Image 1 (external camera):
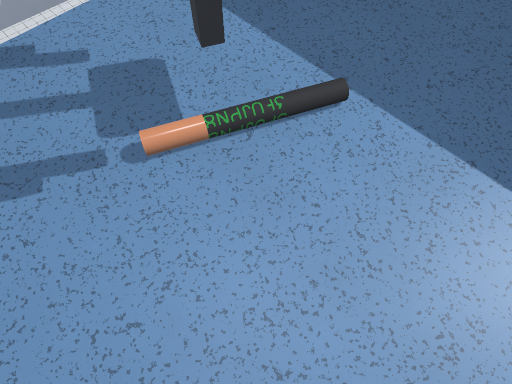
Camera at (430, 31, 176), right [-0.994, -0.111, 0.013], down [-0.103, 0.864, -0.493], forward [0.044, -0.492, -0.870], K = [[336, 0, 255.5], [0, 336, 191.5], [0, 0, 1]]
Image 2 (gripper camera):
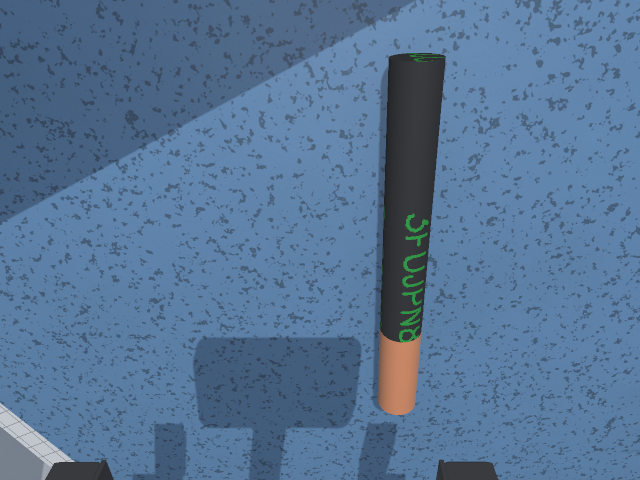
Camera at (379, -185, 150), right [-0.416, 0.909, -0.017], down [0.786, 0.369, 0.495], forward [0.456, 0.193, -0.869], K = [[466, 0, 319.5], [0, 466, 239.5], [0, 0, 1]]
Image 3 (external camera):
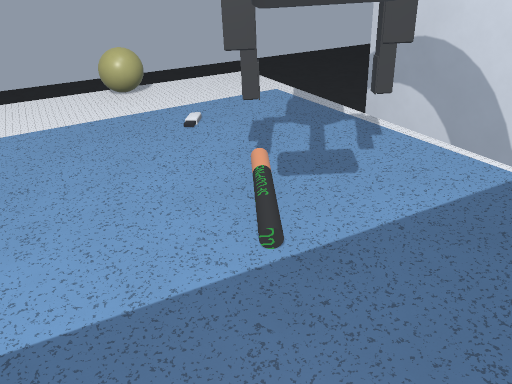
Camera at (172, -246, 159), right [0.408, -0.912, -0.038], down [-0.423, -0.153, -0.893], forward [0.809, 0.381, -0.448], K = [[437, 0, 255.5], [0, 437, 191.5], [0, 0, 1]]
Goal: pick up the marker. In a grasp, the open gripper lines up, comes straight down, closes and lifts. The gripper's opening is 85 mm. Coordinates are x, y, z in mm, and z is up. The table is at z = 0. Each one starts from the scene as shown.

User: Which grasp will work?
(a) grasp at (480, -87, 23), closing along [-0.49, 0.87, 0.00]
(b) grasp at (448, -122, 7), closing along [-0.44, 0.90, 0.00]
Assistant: (b)

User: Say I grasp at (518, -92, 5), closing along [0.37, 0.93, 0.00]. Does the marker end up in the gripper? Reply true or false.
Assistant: false

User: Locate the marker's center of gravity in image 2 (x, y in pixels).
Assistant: (404, 264)

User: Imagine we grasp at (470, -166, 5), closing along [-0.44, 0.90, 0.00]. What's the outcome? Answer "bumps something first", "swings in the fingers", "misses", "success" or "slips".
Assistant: bumps something first

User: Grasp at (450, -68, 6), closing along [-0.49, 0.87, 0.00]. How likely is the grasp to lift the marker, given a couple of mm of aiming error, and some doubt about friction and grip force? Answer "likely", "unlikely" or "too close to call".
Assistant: unlikely

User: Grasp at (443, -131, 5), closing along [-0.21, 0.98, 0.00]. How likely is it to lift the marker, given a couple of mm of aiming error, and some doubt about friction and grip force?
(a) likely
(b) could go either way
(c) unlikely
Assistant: a
